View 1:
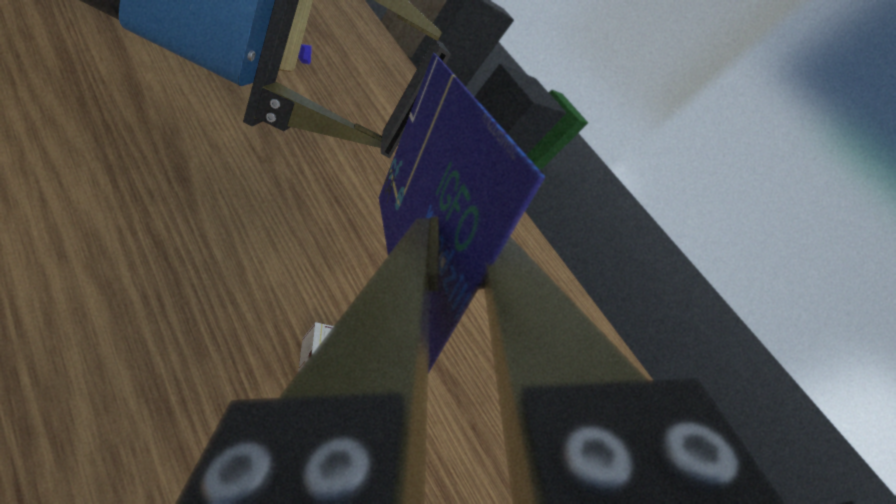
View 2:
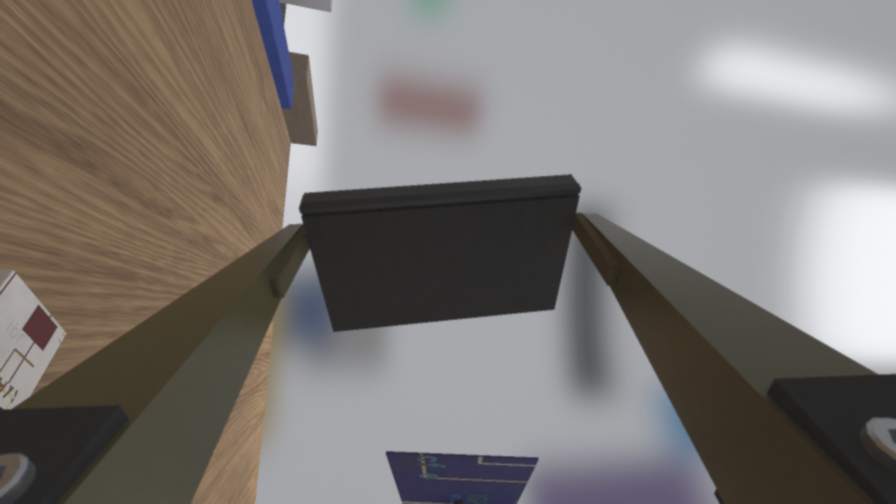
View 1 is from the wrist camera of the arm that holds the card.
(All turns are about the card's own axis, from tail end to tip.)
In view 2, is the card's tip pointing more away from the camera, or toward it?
toward
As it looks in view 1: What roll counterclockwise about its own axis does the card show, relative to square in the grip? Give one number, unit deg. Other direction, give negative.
-27
